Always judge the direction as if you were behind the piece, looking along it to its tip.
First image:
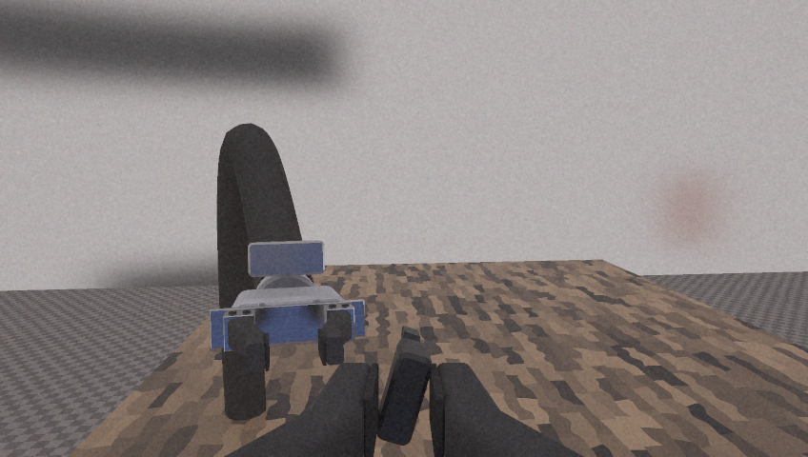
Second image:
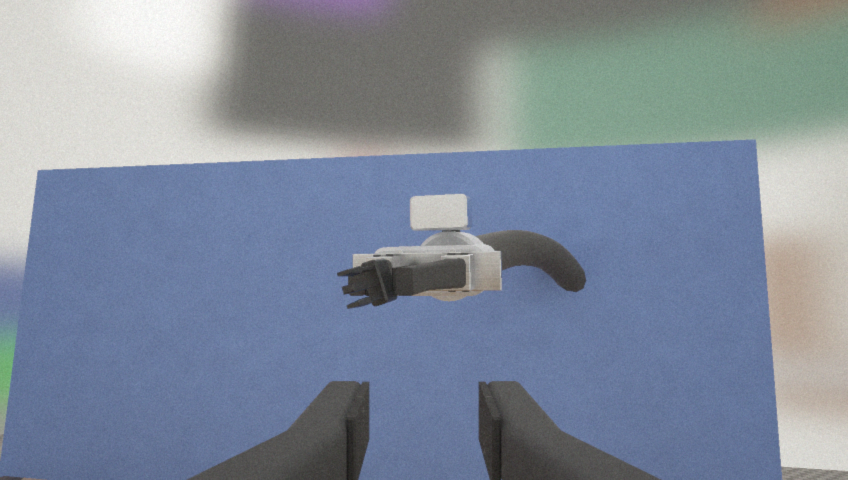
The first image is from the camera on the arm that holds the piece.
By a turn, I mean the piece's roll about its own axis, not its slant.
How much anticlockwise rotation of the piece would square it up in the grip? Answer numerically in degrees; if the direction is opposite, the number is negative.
+16
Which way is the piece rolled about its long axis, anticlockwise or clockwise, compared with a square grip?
Clockwise
